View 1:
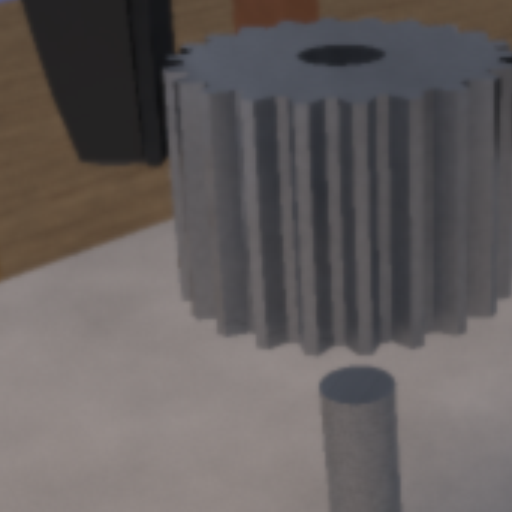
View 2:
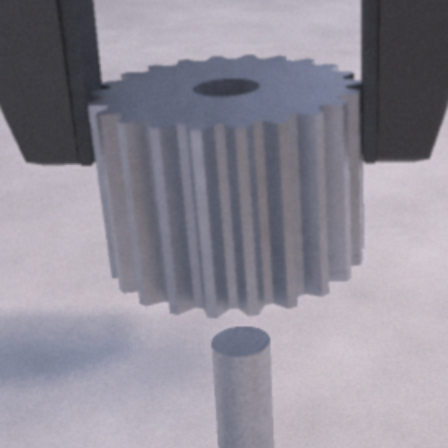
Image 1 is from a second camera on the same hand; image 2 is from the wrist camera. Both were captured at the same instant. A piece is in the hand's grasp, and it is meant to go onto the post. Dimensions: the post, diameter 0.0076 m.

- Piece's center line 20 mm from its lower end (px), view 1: (341, 71)
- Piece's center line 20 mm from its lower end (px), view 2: (227, 100)
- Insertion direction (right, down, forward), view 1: [0.01, 0.93, 0.35]
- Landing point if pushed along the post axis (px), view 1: (354, 388)
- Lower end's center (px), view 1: (347, 277)
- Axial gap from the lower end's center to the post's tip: 12.3 mm
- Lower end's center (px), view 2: (239, 252)
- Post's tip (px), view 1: (357, 384)
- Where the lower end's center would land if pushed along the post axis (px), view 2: (243, 337)
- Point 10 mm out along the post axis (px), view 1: (351, 295)
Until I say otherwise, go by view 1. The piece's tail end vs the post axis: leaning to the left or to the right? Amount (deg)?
Right, 1 degree
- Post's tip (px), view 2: (240, 341)
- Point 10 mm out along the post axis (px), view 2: (237, 272)
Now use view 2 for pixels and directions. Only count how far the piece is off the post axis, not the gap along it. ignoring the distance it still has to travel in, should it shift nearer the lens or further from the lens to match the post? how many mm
nearer the lens, 0.8 mm
